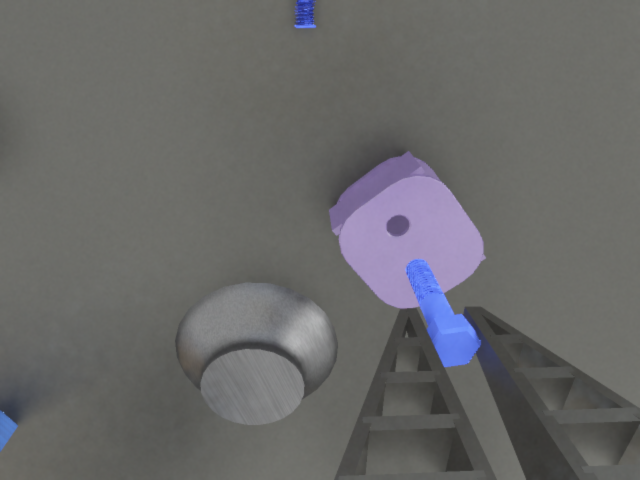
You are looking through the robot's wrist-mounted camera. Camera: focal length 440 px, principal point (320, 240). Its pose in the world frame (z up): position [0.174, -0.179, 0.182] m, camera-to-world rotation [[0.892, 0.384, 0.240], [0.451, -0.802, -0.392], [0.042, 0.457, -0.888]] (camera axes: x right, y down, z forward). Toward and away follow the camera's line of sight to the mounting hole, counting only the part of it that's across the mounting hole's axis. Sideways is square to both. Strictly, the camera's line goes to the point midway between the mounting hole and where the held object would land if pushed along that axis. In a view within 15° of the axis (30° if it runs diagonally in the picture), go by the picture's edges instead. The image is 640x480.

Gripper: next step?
It's lined up and straight, so slide it straight in.
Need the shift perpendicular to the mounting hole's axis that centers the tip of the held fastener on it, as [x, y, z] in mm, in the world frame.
[-0.2, 0.3, 0.0]
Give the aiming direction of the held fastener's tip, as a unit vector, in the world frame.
[0.00, 0.00, -1.00]
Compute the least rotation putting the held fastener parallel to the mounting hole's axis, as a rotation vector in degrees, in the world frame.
[0, 0, 0]
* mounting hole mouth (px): (398, 226)
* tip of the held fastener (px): (417, 268)
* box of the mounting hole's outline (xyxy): [386, 216, 409, 237]
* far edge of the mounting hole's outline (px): (402, 235)
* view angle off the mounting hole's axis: 28°
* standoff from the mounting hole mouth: 0.0314 m
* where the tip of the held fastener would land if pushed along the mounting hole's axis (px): (398, 227)
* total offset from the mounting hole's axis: 0.0003 m
